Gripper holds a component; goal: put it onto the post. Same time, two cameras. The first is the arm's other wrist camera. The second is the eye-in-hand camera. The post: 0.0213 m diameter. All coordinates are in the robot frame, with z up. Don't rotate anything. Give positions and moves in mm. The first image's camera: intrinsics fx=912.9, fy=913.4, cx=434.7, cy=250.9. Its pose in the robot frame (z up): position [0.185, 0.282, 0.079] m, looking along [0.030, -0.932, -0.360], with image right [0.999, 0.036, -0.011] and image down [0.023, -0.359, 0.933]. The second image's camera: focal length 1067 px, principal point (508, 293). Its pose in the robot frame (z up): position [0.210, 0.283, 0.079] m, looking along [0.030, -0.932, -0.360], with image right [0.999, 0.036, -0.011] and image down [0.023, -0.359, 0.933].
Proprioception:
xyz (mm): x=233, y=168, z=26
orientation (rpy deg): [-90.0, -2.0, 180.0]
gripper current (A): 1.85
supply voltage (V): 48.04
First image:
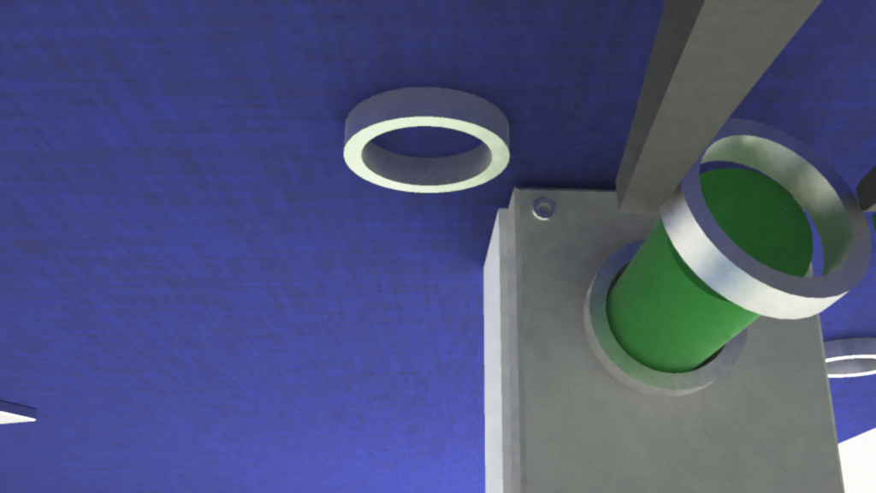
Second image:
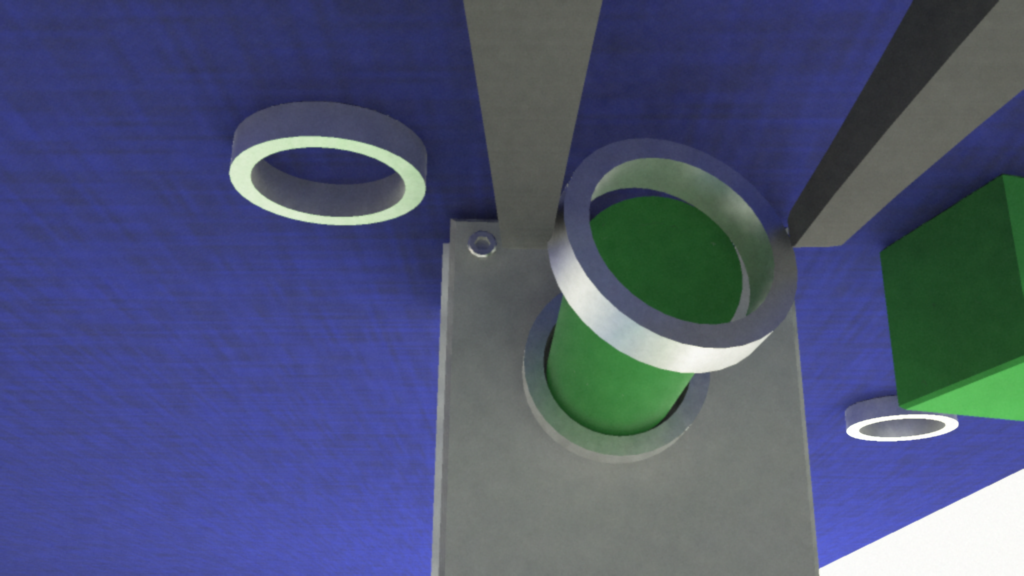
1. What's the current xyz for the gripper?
x=233, y=168, z=26
